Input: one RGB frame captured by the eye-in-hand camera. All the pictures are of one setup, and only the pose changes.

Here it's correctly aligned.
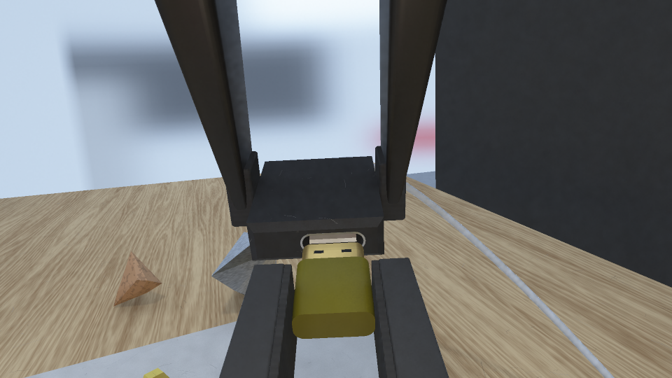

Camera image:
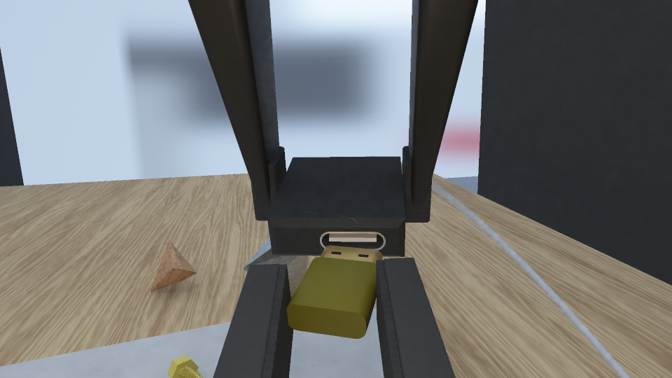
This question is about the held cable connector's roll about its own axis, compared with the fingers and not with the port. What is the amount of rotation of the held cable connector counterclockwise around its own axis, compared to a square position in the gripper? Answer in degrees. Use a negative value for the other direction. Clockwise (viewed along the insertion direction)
-1
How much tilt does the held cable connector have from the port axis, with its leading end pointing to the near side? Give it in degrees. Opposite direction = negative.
-3
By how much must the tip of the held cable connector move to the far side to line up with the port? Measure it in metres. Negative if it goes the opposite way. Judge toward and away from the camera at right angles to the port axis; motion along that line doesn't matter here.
-0.002
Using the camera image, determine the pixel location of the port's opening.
(352,241)

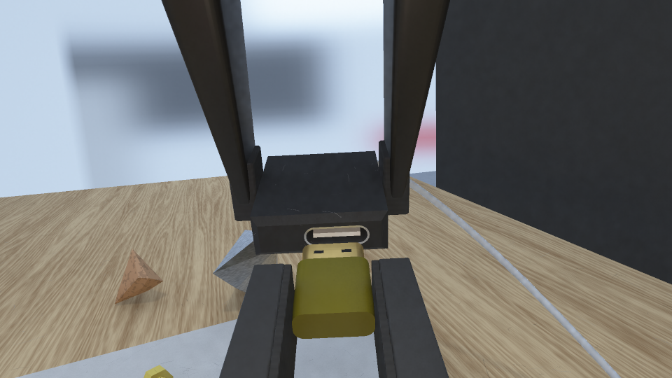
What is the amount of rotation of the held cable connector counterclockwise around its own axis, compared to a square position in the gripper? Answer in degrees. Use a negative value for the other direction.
0
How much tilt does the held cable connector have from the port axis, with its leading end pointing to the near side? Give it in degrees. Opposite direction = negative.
0
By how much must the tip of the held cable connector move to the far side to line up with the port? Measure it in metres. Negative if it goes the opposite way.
-0.002
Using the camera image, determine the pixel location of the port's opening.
(336,235)
